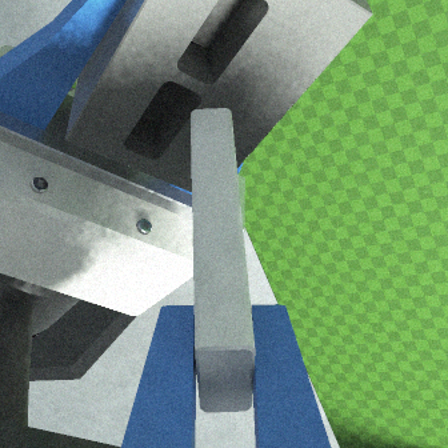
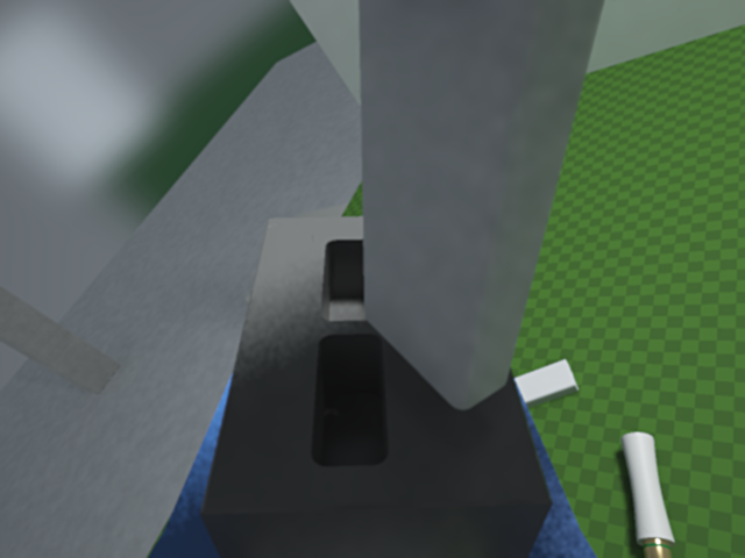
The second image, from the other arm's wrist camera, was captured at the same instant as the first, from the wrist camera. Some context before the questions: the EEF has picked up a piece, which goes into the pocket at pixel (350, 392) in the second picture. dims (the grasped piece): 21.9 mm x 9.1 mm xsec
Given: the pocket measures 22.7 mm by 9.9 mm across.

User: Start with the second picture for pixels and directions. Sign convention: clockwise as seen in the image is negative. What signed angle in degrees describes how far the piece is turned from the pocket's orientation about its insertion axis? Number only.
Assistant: 34
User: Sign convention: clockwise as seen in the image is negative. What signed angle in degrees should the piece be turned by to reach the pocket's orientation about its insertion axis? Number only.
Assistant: -34
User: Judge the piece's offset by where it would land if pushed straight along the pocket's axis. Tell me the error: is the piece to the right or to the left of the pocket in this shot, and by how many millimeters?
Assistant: To the right, 11.2 millimeters
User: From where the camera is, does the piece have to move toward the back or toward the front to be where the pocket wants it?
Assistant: front
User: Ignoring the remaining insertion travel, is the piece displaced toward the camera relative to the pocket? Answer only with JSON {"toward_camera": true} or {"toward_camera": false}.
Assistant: {"toward_camera": false}
